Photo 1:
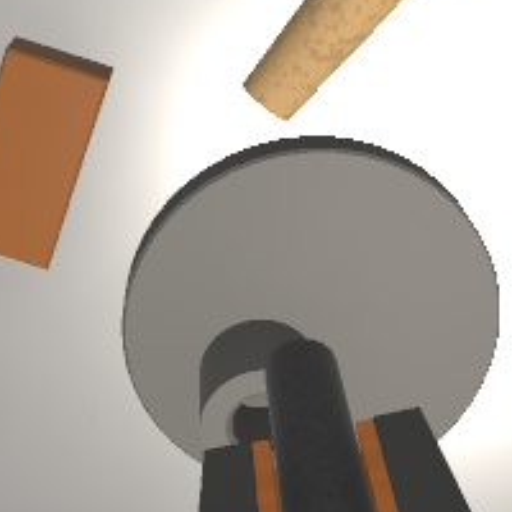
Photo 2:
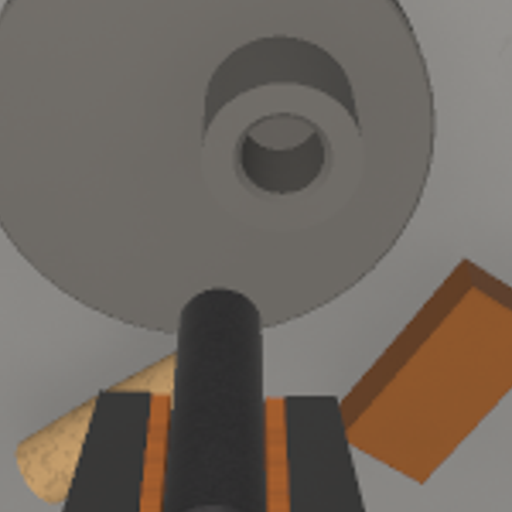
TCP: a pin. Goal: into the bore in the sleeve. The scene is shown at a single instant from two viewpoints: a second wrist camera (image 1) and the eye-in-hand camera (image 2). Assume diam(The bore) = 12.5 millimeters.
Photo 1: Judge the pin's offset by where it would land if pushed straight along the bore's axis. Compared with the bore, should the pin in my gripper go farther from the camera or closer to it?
It should go farther from the camera.
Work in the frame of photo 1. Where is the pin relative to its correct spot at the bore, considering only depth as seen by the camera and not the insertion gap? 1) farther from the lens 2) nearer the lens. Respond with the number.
2
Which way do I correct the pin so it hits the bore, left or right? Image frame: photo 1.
left
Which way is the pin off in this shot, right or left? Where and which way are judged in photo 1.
It's off to the right.
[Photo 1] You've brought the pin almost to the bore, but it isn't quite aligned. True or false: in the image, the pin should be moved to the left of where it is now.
True
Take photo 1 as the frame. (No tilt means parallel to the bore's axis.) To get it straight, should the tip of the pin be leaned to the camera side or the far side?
Lean it 2° to the far side.
